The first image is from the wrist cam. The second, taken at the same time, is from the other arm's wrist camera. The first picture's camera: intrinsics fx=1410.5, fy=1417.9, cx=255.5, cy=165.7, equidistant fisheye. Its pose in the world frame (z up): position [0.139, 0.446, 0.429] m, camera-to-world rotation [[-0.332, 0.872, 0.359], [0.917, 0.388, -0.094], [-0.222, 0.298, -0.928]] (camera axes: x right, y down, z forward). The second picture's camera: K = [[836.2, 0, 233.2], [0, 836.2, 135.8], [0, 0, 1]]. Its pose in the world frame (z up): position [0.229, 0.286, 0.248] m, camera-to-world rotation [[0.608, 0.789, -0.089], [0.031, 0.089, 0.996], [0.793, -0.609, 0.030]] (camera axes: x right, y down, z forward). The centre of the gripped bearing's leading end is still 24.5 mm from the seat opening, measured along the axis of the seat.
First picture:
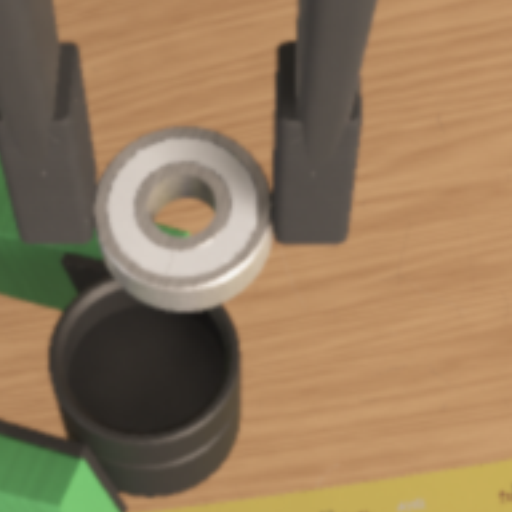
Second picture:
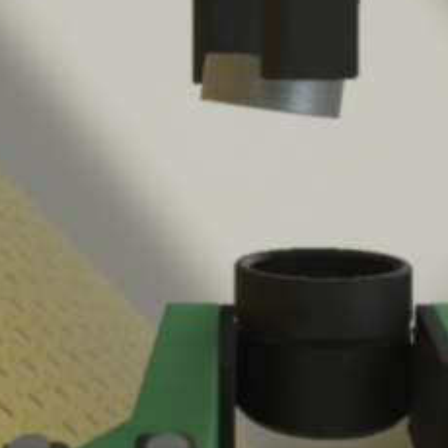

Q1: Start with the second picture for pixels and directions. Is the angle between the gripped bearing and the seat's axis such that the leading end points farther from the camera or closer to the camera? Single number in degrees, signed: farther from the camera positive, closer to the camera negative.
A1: -2

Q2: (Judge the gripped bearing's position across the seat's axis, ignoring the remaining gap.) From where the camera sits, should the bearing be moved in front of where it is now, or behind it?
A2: in front

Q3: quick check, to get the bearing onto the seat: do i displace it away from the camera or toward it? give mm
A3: toward the camera, 3.6 mm
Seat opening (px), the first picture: (143, 353)
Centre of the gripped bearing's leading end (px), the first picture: (186, 228)
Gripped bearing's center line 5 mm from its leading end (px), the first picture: (183, 213)
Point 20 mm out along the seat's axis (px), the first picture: (134, 287)
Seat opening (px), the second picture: (322, 261)
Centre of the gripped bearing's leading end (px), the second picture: (269, 109)
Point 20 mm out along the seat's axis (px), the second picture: (323, 137)
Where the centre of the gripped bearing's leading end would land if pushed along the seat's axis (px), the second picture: (269, 257)
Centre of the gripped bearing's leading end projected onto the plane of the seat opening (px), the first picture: (191, 314)

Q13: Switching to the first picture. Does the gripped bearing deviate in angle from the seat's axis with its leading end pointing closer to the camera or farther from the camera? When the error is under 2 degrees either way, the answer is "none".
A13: Farther

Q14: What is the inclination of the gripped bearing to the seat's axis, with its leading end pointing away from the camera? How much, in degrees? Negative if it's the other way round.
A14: 7
